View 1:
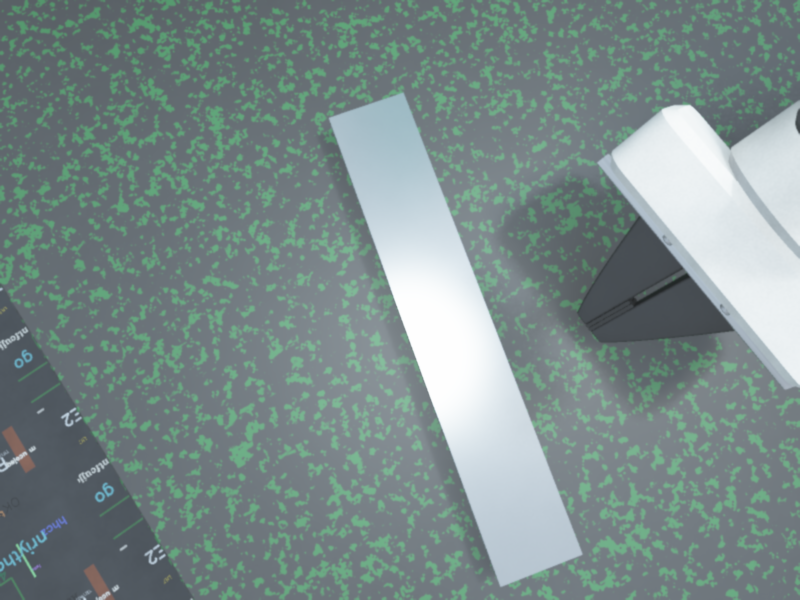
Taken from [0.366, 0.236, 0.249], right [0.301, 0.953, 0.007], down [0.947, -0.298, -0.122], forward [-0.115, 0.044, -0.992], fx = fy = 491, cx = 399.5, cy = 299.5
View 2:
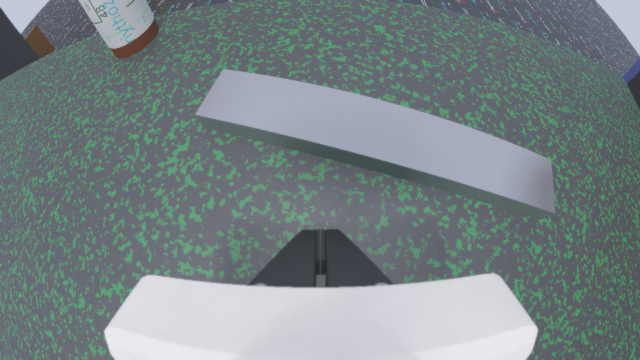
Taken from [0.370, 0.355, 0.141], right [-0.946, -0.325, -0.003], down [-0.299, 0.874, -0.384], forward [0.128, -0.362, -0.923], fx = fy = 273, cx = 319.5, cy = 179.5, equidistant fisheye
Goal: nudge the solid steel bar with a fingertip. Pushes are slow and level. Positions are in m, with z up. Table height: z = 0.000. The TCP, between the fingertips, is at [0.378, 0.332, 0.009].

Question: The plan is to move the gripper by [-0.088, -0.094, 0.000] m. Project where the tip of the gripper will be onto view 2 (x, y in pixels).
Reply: [492, 137]

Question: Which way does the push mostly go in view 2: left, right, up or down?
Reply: right

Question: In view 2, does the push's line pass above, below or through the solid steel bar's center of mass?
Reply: Below it

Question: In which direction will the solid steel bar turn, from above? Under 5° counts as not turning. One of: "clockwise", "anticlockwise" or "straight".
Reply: anticlockwise
